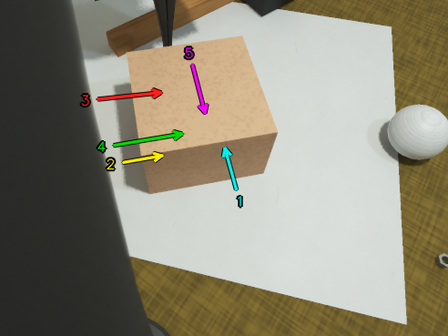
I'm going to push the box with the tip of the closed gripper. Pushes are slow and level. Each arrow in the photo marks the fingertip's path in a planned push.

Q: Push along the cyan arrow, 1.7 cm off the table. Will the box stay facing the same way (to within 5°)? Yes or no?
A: No
